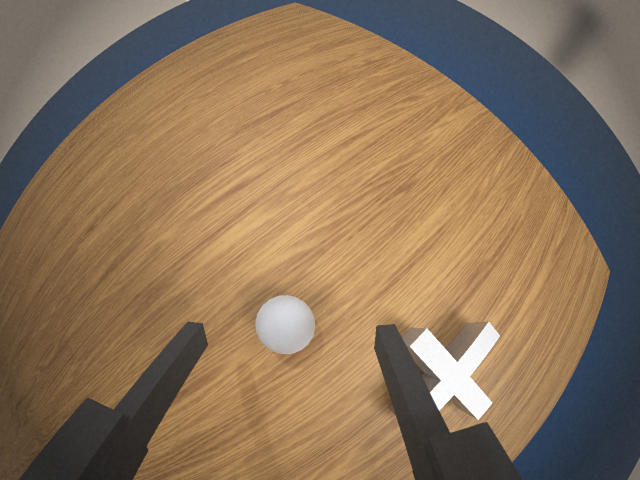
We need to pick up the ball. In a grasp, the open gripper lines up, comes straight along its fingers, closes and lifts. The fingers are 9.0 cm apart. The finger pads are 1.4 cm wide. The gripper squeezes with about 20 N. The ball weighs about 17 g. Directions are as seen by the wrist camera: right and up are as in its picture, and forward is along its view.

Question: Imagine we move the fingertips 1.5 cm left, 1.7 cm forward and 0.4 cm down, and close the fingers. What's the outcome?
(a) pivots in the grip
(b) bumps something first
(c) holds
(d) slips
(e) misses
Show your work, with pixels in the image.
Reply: Open fingertips: (196, 327) and (342, 332)
Their height above the table: 3.3 cm
Way in: clear.
The fingers overlap it by 0.4 cm from their tips.
They meet a corner or a slope.
That's too steep for friction to hold.
Answer: d

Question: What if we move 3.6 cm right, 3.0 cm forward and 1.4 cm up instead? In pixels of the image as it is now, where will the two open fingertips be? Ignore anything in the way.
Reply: (278, 299) and (419, 294)

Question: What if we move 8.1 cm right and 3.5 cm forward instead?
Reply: (349, 319) and (469, 308)
